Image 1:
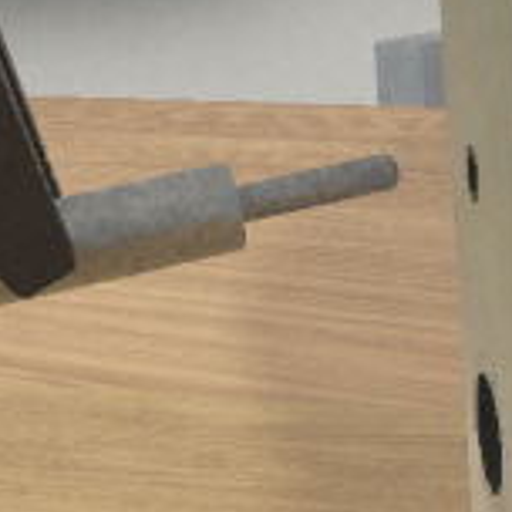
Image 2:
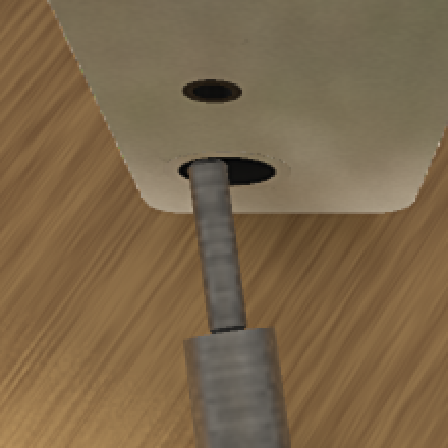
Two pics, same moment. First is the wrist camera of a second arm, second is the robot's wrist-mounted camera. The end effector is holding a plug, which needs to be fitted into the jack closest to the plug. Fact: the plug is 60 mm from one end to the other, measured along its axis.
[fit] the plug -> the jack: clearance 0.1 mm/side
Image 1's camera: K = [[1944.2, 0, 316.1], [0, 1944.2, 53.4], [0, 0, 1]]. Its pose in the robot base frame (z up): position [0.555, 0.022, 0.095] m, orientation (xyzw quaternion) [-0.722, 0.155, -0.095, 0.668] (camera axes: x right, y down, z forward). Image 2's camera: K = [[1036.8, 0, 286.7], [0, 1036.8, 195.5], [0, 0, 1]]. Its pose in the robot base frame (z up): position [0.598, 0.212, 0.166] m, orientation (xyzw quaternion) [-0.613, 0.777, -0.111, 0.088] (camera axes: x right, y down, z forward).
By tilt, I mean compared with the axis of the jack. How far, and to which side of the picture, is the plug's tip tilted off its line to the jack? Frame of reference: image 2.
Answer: 8.5° to the left
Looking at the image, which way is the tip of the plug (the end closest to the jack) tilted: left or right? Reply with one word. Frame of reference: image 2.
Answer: left
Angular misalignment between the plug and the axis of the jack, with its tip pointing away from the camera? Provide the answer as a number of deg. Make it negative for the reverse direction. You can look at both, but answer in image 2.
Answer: -5.6
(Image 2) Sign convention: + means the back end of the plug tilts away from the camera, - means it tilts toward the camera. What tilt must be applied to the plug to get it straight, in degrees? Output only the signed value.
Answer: -5.6
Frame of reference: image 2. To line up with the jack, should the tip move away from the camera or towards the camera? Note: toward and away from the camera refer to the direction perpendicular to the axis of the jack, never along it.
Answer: Away
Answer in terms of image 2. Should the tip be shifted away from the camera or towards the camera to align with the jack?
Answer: Away
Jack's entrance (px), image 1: (472, 173)
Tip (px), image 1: (394, 169)
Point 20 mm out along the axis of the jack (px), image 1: (287, 190)
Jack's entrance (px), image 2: (212, 91)
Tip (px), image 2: (206, 161)
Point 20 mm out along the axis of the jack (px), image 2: (208, 274)
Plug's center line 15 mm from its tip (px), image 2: (225, 304)
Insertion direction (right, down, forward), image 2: [0.00, -0.96, 0.28]
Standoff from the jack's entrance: 8.3 mm
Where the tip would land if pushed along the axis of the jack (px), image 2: (208, 87)
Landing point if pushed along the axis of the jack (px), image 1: (471, 162)
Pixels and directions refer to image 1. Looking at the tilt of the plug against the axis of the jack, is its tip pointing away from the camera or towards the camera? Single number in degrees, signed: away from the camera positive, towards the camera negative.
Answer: 7.0
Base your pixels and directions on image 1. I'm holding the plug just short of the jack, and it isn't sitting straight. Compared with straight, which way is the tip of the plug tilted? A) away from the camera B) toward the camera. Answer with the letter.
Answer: A
